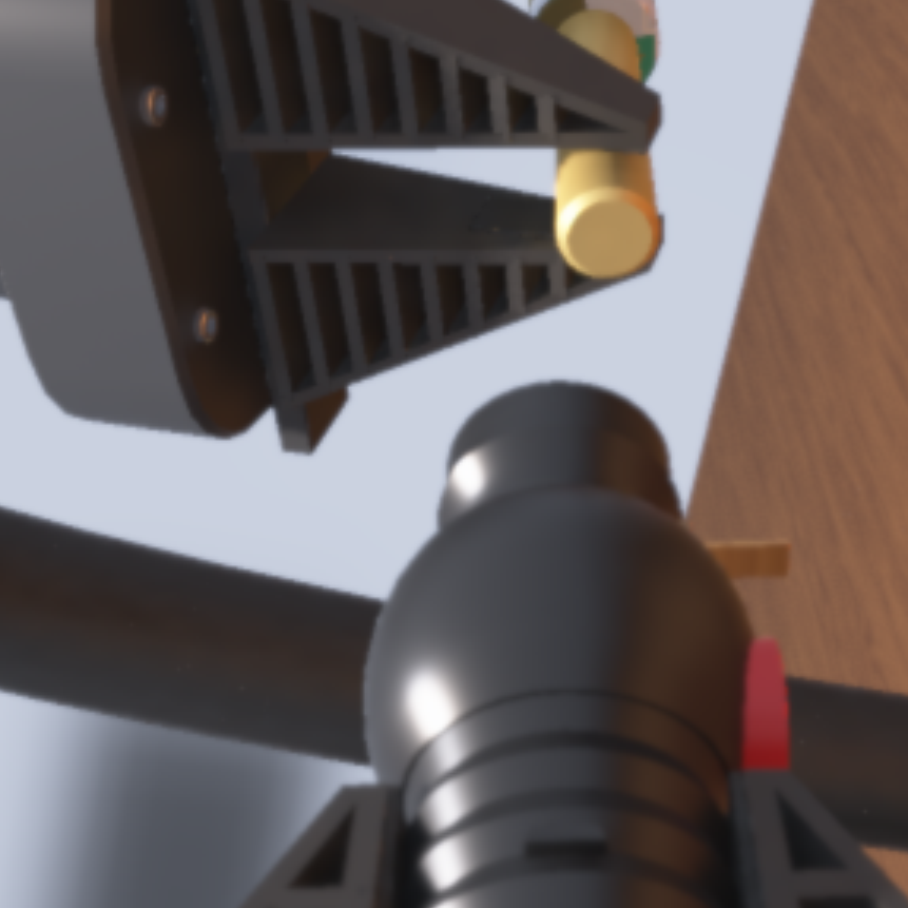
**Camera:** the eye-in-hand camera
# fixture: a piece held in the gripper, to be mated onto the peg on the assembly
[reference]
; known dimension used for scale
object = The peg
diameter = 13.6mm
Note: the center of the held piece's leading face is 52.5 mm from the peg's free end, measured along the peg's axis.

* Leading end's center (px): [558, 470]
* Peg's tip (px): [609, 238]
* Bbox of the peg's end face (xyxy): [566, 200, 651, 275]
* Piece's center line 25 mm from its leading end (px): [563, 638]
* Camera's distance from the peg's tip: 21.2 cm
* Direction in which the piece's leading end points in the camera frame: [-0.02, -0.63, 0.78]
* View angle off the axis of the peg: 30.1°
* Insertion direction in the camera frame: [-0.02, -0.63, 0.78]
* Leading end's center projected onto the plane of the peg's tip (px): [552, 219]
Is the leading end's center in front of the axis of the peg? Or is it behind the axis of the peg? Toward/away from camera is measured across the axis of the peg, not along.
In front
